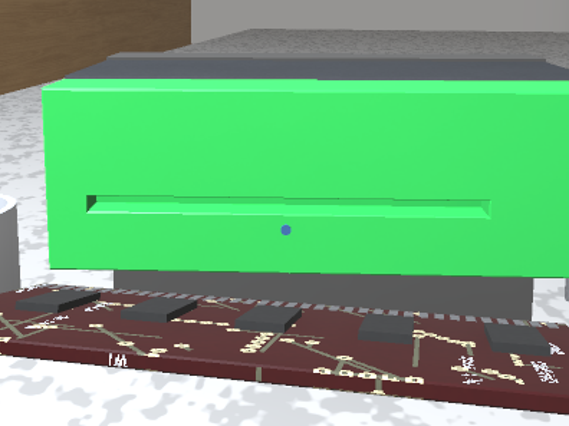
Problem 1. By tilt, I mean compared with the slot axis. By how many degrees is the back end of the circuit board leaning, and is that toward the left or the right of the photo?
11°, toward the left.
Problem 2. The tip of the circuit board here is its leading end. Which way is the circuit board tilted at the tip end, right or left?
Right
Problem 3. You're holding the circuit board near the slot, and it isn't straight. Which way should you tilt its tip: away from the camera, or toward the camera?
toward
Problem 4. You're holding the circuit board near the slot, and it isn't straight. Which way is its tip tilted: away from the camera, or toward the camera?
away
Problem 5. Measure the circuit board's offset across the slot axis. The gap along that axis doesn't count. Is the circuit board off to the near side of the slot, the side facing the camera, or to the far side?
far
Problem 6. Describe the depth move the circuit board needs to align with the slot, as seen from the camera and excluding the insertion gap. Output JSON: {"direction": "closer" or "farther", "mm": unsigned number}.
{"direction": "closer", "mm": 4}
